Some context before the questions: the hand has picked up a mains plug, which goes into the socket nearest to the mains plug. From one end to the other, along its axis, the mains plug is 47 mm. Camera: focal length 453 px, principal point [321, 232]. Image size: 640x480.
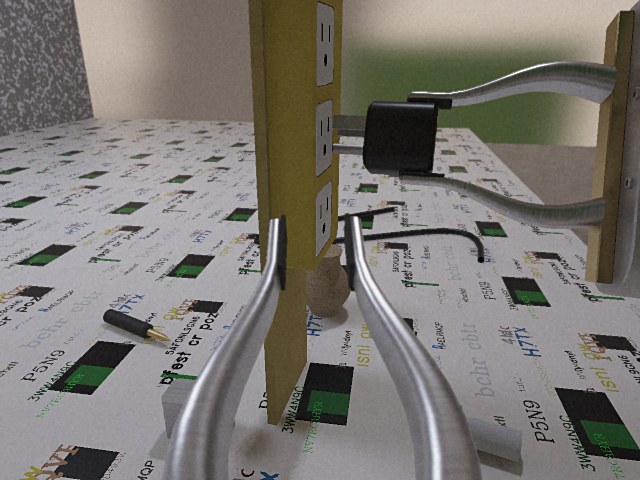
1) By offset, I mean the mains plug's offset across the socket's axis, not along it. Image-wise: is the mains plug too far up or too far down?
Too far up
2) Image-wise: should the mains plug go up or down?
Down
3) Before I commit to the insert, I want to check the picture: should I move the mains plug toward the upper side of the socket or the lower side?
Move it toward the lower side in the picture.
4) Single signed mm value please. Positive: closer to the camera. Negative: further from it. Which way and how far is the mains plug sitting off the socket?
-4.4
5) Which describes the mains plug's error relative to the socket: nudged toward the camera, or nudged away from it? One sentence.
It's nudged away from the camera.
